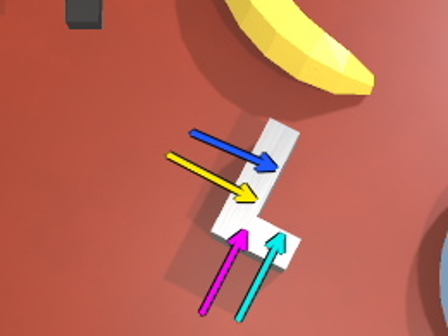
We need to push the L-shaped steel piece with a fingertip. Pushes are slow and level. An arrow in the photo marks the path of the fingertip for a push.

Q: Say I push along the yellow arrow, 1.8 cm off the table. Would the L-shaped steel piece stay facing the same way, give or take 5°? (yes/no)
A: yes
